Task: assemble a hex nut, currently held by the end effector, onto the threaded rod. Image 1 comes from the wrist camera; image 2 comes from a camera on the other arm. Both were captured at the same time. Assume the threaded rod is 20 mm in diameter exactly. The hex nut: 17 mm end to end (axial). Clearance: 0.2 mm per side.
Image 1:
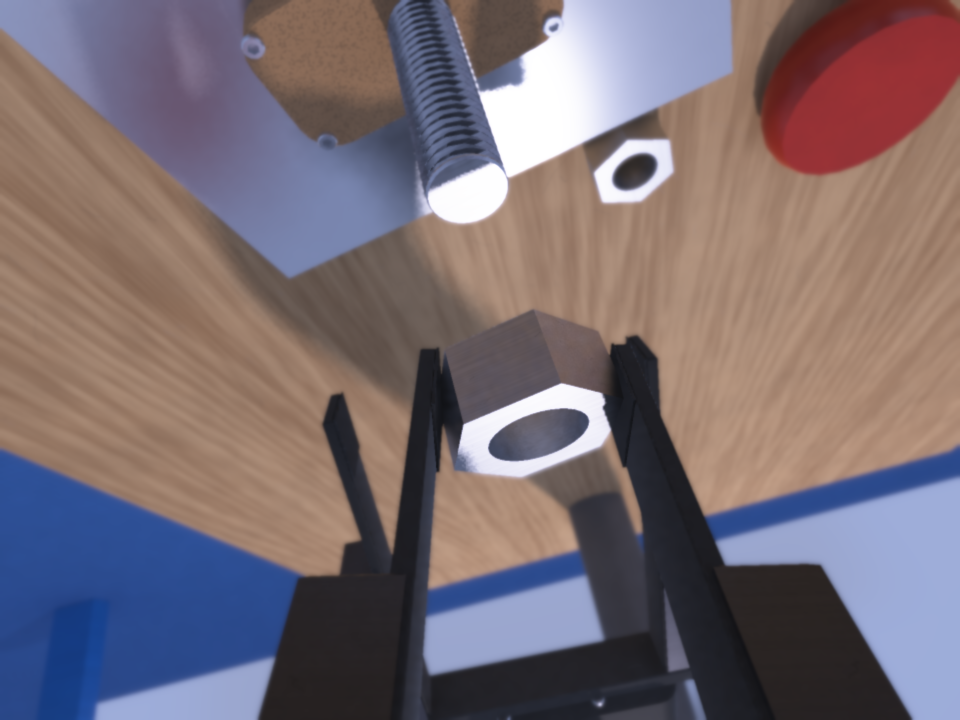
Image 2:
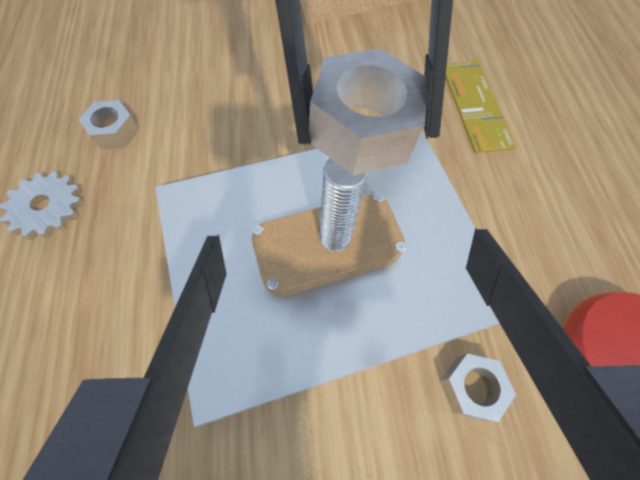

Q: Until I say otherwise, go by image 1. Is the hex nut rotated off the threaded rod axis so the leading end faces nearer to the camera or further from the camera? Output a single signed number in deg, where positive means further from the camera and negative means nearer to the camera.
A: 1

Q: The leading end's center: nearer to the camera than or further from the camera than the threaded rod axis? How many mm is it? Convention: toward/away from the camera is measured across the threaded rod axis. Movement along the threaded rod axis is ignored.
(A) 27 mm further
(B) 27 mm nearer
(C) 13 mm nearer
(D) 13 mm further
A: D

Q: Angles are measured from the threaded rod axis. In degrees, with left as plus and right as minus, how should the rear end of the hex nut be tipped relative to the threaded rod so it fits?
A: +2°

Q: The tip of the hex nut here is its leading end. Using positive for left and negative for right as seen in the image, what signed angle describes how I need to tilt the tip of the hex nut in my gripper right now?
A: -2°
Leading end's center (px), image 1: (515, 365)
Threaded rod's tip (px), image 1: (468, 192)
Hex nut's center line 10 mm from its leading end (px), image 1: (528, 405)
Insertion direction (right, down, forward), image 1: [-0.20, -0.82, 0.53]
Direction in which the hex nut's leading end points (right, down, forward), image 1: [-0.24, -0.80, 0.55]
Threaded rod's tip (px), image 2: (346, 168)
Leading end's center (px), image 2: (362, 131)
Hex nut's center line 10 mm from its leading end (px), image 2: (367, 108)
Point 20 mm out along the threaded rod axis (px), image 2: (350, 138)
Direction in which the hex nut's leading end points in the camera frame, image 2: [-0.06, 0.44, 0.90]
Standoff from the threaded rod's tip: 39 mm
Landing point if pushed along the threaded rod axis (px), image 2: (349, 194)
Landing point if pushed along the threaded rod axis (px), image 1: (477, 232)

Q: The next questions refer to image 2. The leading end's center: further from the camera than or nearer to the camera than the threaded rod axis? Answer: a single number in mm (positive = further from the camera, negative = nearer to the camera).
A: -13

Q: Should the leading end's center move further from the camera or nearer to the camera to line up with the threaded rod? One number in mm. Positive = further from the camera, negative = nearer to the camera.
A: 13

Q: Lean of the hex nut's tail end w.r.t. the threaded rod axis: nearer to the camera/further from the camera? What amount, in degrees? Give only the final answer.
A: 2° further
